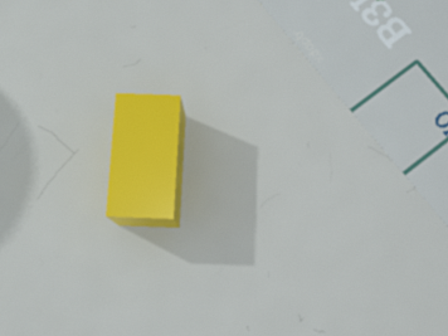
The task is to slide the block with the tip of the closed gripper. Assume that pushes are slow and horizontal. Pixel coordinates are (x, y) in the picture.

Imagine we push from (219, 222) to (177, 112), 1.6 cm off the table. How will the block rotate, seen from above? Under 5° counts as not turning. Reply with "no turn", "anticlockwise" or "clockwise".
anticlockwise

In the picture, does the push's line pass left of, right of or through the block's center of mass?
Right of it

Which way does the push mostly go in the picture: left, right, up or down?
up
